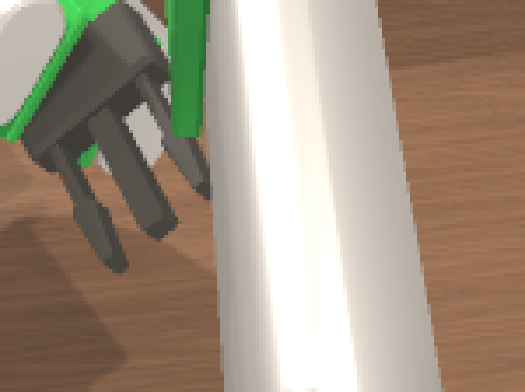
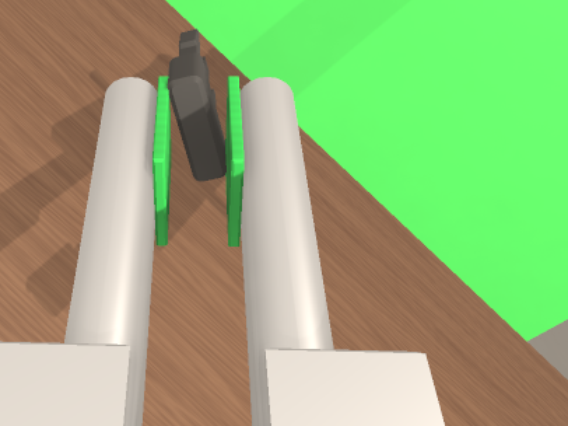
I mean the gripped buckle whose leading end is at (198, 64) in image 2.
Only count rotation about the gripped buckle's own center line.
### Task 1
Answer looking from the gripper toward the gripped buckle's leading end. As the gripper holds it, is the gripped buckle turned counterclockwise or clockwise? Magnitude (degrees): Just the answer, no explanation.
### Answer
counterclockwise, 15°
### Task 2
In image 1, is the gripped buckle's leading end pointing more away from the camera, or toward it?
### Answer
toward
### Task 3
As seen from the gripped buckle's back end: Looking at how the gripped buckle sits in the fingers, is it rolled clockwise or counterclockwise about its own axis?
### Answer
counterclockwise
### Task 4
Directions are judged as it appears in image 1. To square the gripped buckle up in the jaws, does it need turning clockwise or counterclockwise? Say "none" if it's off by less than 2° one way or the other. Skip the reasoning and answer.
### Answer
counterclockwise
